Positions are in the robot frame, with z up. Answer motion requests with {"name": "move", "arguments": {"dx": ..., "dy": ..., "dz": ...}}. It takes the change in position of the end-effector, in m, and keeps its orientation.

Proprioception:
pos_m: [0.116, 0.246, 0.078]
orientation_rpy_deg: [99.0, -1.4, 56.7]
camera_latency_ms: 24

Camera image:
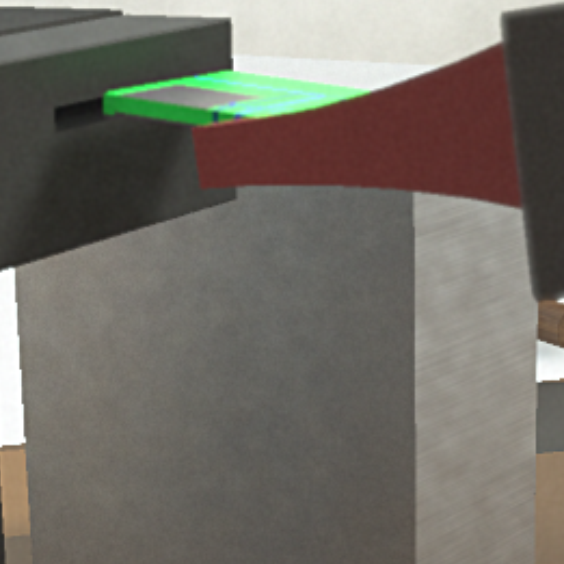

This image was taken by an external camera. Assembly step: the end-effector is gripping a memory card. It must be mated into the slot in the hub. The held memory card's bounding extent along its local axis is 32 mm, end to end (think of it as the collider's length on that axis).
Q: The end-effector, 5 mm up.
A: {"name": "move", "arguments": {"dx": 0.000, "dy": 0.000, "dz": 0.005}}
